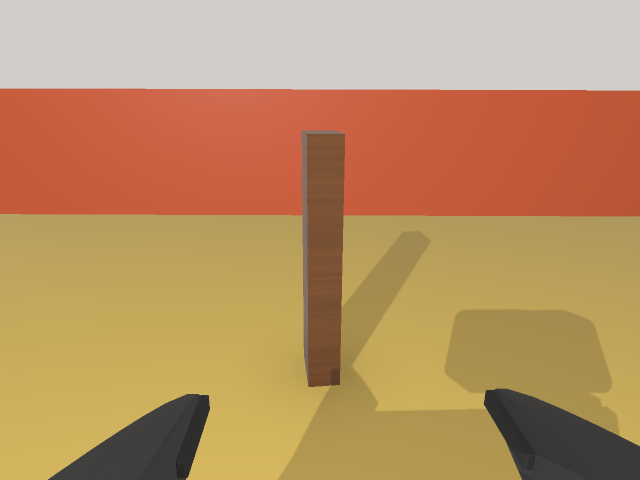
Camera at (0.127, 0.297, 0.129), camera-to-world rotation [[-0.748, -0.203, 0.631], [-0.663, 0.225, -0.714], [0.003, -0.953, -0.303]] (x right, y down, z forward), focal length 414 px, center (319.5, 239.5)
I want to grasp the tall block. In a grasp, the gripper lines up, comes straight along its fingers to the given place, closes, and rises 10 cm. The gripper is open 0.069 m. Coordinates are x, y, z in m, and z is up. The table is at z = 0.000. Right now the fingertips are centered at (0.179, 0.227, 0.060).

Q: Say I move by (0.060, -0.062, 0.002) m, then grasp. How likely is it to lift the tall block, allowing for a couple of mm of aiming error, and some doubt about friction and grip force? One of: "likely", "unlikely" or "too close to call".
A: too close to call

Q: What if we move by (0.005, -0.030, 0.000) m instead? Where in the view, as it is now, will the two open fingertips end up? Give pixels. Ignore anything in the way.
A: (282, 344) and (503, 341)

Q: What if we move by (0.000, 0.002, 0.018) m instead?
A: (195, 340) and (489, 336)

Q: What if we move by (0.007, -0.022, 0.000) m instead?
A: (258, 353) and (487, 349)

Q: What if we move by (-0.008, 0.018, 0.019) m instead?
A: (148, 384) and (502, 378)
